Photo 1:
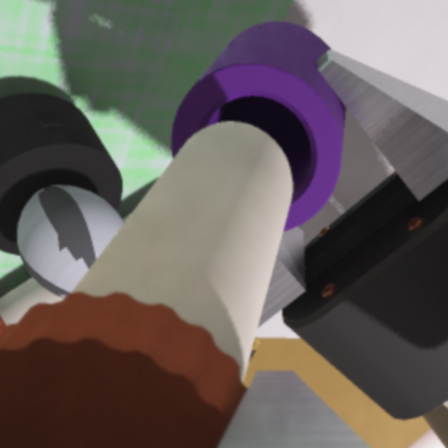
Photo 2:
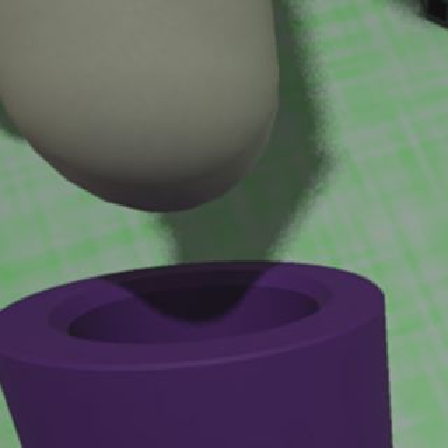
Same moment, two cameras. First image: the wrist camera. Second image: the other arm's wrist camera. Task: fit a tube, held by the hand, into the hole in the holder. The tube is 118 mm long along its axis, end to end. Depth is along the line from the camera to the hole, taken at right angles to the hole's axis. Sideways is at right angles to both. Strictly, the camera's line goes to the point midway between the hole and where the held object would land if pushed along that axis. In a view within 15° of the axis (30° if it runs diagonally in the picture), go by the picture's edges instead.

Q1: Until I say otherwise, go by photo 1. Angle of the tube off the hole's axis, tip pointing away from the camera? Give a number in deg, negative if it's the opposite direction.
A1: 1

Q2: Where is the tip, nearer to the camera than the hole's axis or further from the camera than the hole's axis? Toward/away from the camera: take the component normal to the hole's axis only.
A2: further

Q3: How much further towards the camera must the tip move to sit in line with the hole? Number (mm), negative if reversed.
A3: 1

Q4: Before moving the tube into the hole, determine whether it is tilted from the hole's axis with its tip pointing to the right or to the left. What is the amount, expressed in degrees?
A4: right, 1°

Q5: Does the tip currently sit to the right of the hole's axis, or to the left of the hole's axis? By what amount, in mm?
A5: left, 2 mm

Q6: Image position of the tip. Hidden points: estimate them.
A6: (241, 167)

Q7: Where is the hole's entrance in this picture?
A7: (256, 154)

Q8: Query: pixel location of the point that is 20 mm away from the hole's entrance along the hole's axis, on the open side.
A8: (246, 179)

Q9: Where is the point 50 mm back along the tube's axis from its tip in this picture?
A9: (204, 243)

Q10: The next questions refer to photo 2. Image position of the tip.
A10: (166, 209)

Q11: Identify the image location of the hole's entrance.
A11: (196, 301)

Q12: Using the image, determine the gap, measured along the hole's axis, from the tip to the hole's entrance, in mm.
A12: 10 mm

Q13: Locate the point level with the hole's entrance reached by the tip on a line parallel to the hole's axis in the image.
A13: (184, 297)

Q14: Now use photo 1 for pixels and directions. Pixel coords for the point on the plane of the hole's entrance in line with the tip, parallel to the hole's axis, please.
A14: (247, 155)

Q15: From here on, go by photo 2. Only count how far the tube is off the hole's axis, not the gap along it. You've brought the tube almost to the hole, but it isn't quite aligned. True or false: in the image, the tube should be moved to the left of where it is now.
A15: False

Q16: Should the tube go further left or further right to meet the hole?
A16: right
